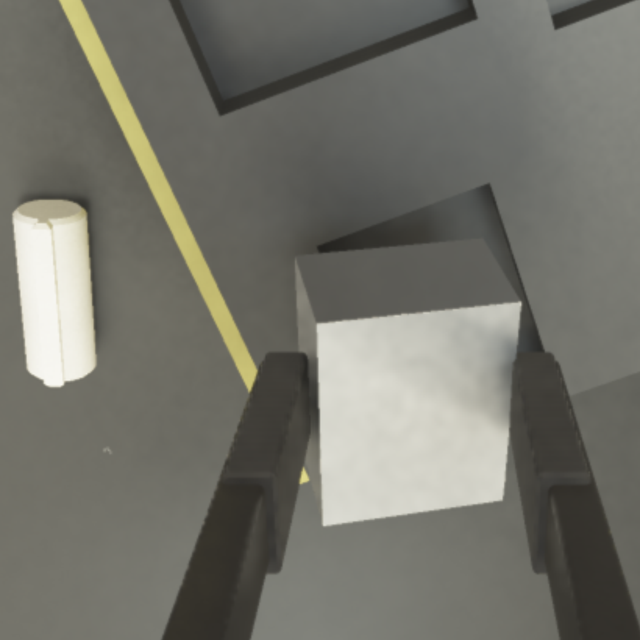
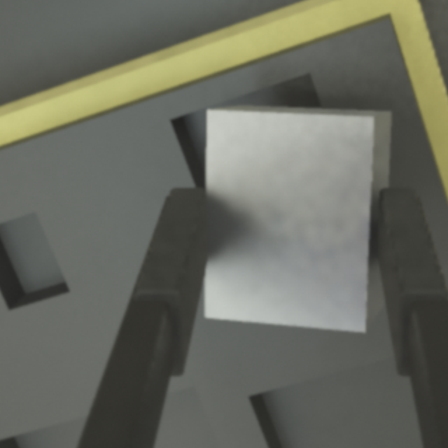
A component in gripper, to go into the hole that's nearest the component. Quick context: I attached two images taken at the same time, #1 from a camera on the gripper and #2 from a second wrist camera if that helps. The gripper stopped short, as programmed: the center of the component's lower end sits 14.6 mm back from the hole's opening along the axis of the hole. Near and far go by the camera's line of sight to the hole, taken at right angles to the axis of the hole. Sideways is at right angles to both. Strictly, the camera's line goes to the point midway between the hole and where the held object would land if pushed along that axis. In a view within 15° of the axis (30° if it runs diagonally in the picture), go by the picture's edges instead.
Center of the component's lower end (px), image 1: (389, 348)
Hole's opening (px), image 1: (439, 313)
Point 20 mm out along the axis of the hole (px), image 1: (452, 361)
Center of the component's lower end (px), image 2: (311, 205)
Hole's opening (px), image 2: (270, 184)
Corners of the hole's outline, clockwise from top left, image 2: (169, 119), (310, 72), (369, 247), (234, 287)
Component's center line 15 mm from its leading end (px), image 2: (293, 216)
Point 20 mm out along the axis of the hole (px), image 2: (258, 210)
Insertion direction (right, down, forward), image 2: [0.10, -0.31, 0.95]
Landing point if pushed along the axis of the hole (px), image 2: (317, 187)
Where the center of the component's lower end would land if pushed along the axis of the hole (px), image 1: (383, 314)
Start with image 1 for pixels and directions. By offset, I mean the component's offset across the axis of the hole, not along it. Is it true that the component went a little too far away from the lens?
No
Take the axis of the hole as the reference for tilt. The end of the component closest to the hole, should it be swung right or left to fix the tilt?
It should be swung right.
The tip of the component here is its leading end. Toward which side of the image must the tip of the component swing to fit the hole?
Right
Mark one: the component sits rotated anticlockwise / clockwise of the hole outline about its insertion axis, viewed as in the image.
clockwise
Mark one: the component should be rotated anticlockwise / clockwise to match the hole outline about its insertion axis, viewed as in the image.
anticlockwise
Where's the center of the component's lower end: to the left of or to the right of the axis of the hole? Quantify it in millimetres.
10.1 mm left
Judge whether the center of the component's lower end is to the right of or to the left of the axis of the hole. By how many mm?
10.1 mm left
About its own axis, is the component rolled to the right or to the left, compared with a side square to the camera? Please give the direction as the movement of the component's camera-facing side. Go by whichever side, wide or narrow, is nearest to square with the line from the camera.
Right
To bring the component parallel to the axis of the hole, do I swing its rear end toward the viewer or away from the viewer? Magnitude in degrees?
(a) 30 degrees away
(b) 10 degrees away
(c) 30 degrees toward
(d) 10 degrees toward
d
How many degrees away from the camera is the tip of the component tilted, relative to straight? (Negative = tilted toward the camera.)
-10°
